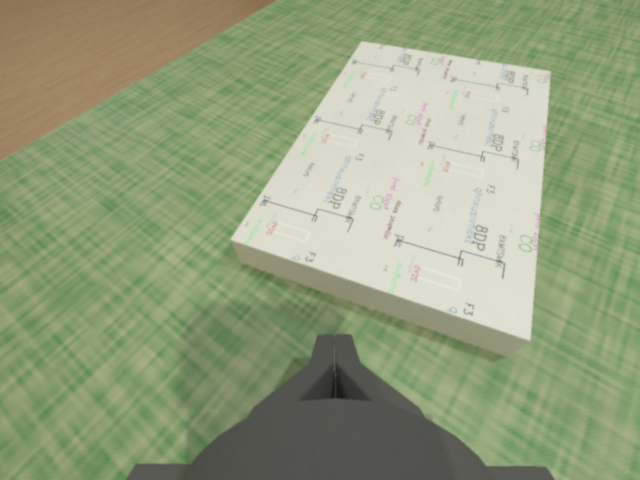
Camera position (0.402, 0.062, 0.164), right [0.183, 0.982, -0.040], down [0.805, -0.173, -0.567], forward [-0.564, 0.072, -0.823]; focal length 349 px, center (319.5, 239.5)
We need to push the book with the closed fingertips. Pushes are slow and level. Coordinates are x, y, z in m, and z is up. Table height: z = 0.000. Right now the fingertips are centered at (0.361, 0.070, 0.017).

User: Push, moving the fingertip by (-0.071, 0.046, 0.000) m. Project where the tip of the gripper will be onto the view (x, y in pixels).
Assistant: (390, 208)

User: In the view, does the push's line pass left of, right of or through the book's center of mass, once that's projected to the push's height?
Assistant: Through it

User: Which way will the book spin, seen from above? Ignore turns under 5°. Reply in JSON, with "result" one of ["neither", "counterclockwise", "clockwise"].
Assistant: {"result": "neither"}
